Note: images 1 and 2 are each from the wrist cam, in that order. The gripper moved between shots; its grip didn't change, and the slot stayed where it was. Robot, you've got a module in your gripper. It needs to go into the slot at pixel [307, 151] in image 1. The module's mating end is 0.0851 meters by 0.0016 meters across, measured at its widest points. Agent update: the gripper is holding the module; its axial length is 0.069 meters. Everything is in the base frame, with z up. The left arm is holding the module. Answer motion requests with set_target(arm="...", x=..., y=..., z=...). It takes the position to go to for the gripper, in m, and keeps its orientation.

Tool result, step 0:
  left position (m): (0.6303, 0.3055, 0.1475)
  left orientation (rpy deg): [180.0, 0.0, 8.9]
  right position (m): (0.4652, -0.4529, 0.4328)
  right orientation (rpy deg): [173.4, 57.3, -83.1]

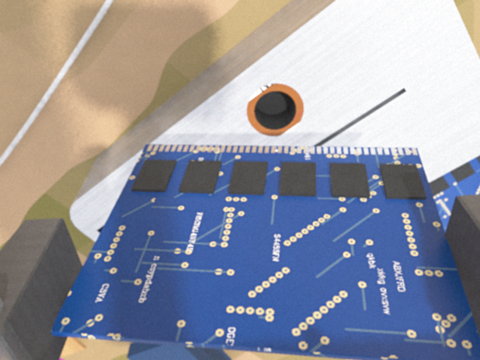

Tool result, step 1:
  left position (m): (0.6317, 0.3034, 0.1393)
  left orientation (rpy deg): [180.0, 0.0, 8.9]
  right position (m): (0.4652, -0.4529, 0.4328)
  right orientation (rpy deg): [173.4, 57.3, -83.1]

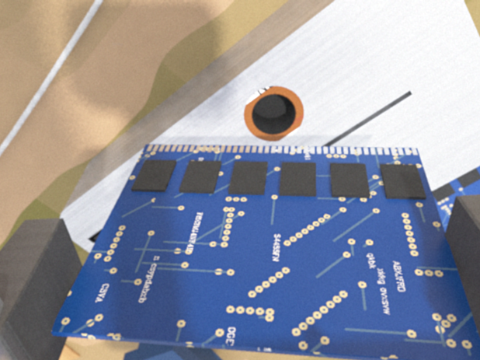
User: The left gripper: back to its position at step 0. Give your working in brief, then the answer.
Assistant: Now at (0.6317, 0.3034, 0.1393)
Move by (-0.0014, 0.0021, 0.0082)
x: 0.6317 - 0.0014 = 0.6303
y: 0.3034 + 0.0021 = 0.3055
z: 0.1393 + 0.0082 = 0.1475
=> set_target(arm="left", x=0.6303, y=0.3055, z=0.1475)
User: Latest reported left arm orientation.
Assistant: [180.0, 0.0, 8.9]
